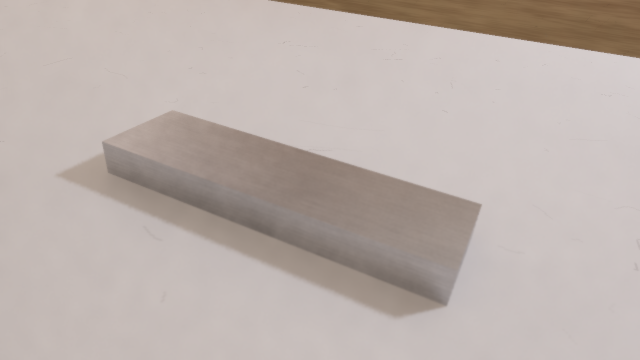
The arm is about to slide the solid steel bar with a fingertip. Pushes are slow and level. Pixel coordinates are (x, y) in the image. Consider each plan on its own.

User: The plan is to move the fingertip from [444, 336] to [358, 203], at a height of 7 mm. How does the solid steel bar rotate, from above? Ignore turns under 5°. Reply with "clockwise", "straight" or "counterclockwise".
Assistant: counterclockwise

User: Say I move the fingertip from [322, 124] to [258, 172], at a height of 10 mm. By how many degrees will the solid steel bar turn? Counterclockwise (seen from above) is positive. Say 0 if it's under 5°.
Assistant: 22

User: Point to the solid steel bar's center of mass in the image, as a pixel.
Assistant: [280, 187]
